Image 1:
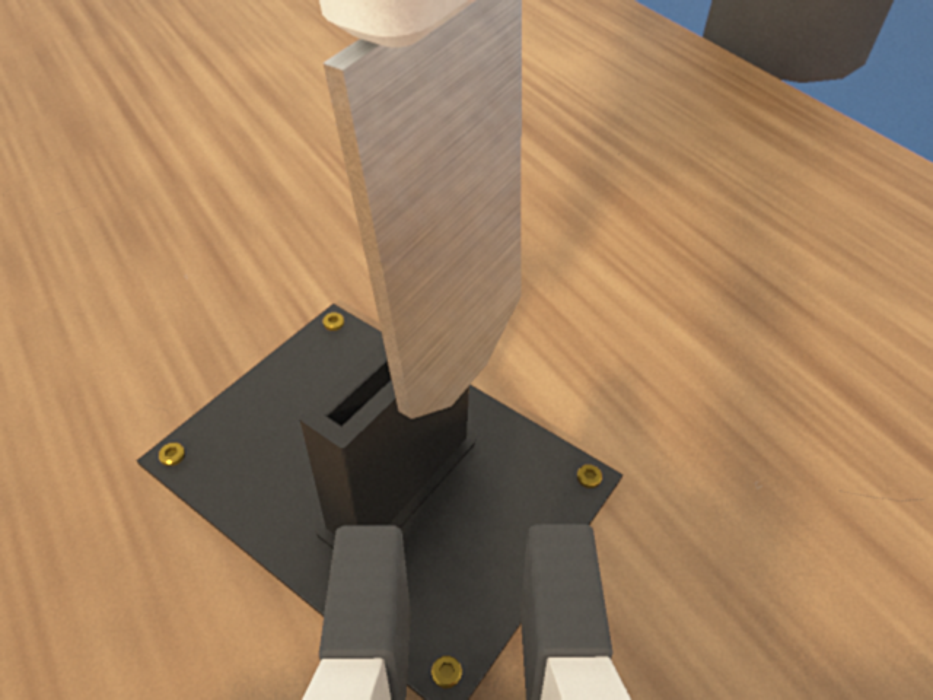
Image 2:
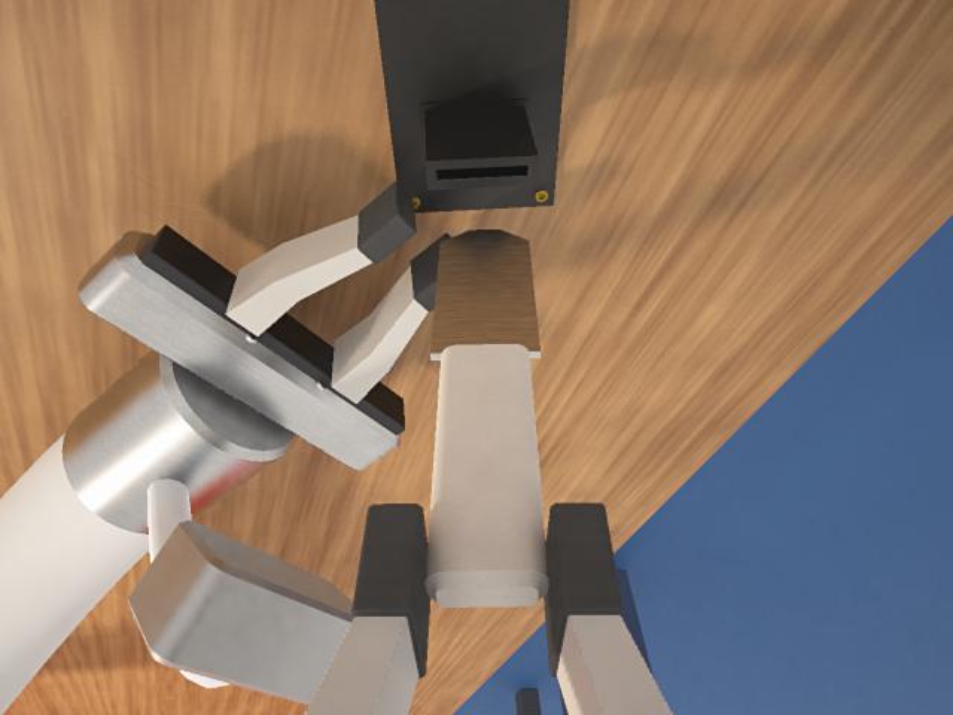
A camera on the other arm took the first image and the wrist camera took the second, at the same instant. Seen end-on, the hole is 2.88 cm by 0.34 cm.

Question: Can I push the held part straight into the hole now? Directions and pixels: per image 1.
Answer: No. Tilt the held part's back end 5° right, pivoting on its tip. Move the held part 12.3 mm left and 10.4 mm away from the camera. Then slide it straight in.
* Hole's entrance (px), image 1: (391, 366)
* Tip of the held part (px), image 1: (466, 383)
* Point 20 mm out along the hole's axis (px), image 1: (384, 282)
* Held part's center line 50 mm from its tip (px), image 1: (440, 92)
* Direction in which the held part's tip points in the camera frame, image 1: [0.06, 0.64, 0.76]
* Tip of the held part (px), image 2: (484, 231)
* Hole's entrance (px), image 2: (482, 173)
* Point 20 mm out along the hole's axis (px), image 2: (488, 207)
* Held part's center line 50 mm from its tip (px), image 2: (485, 331)
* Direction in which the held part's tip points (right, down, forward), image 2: [0.00, -0.68, 0.74]
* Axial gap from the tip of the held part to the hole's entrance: 7.9 mm
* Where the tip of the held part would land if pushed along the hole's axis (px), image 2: (482, 217)
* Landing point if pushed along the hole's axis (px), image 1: (465, 413)
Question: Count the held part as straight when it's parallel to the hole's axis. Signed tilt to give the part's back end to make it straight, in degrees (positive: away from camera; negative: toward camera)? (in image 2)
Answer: +3°
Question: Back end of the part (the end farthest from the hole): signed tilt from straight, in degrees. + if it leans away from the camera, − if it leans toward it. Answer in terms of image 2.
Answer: -3°
